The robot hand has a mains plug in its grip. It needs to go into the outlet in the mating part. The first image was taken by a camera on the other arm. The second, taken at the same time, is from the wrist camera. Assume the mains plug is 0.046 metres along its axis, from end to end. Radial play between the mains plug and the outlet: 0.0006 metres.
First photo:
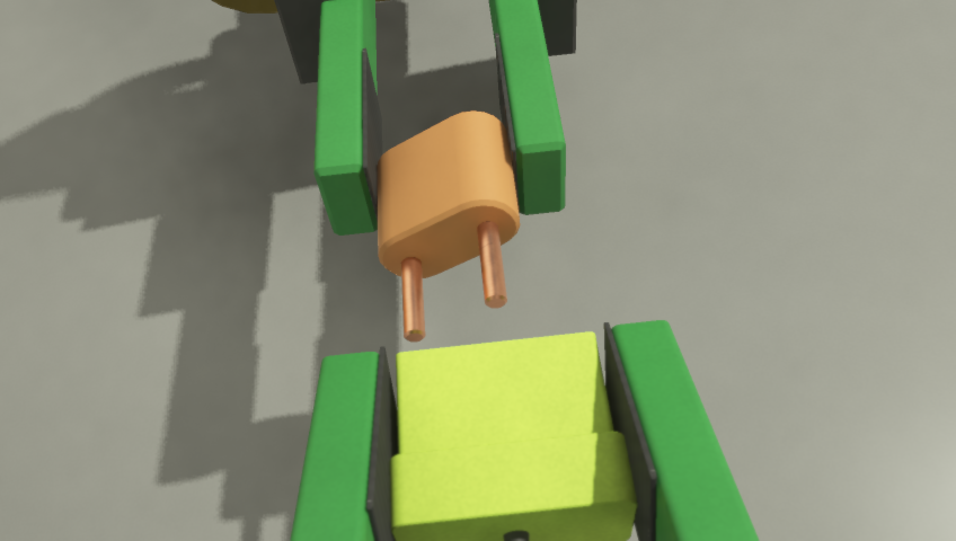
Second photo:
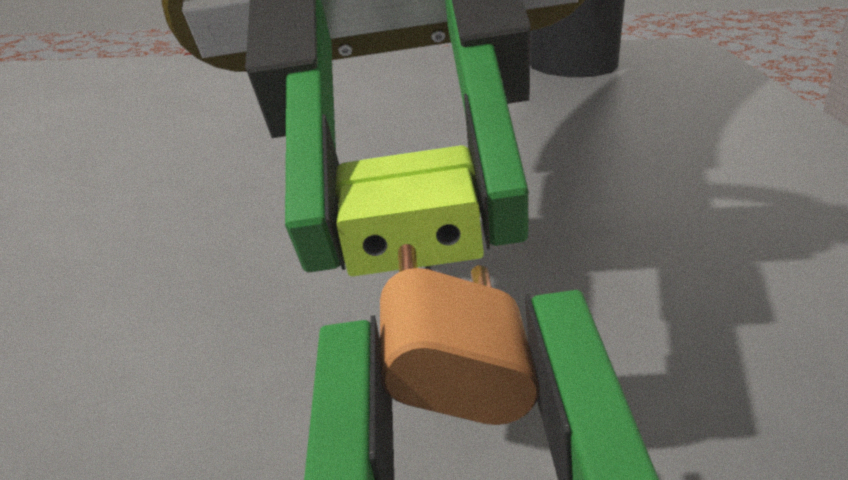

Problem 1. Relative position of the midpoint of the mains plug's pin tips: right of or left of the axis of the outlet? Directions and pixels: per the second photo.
right

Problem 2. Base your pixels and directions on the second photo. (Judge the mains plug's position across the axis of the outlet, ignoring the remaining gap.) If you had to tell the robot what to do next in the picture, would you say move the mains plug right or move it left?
I'd say move it left.
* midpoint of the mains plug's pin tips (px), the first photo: [454, 321]
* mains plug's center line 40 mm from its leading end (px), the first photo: [442, 169]
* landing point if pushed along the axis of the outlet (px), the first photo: [458, 371]
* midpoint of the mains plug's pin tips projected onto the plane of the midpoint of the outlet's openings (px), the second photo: [440, 237]
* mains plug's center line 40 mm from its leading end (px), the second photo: [458, 368]
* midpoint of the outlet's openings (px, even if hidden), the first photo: [497, 365]
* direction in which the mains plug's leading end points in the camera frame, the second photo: [-0.05, -0.51, 0.86]
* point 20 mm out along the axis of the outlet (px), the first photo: [488, 278]

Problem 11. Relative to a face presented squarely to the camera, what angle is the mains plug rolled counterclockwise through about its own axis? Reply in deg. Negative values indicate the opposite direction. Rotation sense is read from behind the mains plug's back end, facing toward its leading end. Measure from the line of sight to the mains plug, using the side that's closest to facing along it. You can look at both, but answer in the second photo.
-28

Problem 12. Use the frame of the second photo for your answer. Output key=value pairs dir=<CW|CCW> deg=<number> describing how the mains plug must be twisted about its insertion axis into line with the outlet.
dir=CCW deg=28

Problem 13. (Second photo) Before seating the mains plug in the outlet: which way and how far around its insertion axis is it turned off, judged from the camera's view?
clockwise 28°
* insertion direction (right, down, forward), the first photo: [0.08, 0.80, -0.59]

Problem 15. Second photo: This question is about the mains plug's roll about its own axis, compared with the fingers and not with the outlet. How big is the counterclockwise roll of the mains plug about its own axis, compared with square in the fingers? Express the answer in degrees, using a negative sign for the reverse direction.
-28
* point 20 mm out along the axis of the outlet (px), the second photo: [415, 283]
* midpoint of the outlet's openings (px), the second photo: [411, 240]
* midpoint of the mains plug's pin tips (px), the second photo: [443, 261]

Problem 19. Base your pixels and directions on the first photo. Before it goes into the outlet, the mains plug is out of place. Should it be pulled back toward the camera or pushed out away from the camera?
Pulled back

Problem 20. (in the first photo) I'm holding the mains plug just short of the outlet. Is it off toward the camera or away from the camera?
It's off away from the camera.
